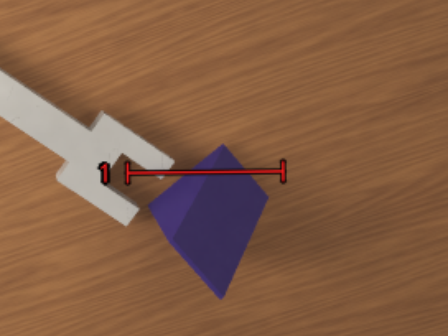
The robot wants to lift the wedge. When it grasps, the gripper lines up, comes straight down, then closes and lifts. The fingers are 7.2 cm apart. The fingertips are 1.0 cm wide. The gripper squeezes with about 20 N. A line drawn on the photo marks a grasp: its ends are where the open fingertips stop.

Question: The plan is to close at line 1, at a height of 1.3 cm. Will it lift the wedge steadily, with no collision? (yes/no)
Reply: no
